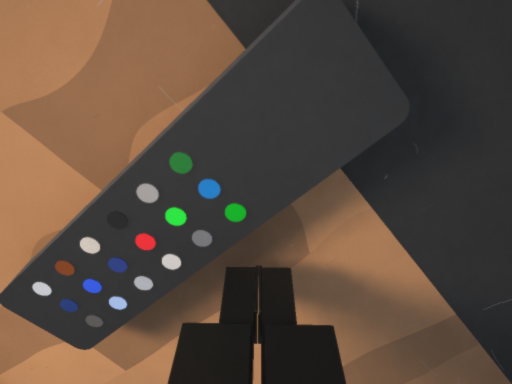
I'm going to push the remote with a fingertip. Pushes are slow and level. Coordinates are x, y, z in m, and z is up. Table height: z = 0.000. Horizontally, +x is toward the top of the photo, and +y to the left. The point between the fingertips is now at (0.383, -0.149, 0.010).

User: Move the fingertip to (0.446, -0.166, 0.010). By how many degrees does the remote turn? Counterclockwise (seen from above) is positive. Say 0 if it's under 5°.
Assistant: 15
